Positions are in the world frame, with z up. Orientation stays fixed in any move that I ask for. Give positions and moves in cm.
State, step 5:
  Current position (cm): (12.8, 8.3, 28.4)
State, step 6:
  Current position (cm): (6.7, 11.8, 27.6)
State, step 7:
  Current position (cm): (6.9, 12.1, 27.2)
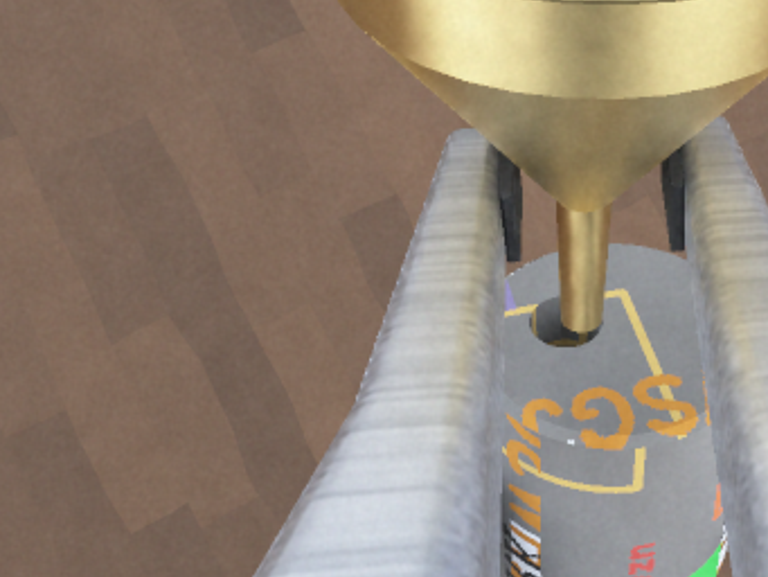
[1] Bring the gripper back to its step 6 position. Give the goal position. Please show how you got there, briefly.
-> Now at (6.9, 12.1, 27.2)
Move by (-0.2, -0.3, 0.4)
x: 6.9 - 0.2 = 6.7
y: 12.1 - 0.3 = 11.8
z: 27.2 + 0.4 = 27.6
Final answer: (6.7, 11.8, 27.6)

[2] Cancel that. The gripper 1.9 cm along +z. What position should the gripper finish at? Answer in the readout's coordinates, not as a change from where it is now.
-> (6.9, 12.1, 29.1)
